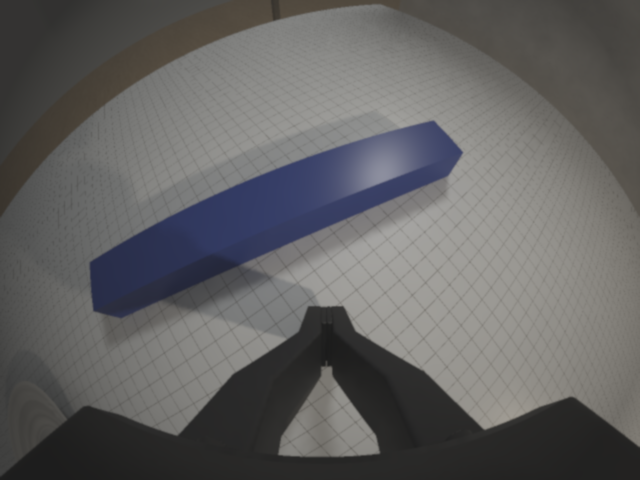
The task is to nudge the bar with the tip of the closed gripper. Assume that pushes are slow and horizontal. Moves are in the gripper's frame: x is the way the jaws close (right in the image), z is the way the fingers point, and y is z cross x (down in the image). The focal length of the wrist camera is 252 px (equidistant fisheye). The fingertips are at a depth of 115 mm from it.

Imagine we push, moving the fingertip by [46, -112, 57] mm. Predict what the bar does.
It slides, and turns counterclockwise by about 20° (seen from above).
